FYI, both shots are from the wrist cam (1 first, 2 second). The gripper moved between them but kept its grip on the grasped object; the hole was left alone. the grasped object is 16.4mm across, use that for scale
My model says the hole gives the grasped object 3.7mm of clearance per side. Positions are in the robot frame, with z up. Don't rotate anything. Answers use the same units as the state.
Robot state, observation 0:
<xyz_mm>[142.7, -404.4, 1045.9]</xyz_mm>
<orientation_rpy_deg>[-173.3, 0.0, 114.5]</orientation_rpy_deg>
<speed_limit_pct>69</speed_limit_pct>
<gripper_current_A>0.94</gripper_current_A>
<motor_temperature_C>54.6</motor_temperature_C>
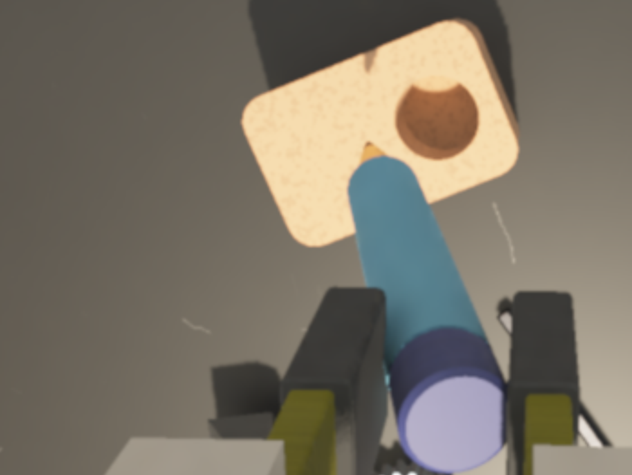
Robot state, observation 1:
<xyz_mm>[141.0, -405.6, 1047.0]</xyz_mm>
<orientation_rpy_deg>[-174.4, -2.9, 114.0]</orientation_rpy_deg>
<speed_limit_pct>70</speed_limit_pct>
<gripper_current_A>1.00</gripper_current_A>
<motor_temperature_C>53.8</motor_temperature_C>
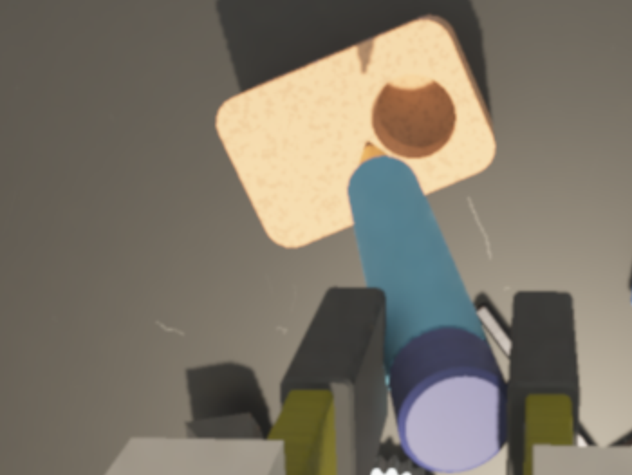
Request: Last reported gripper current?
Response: 1.00 A

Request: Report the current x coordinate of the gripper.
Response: 141.0 mm
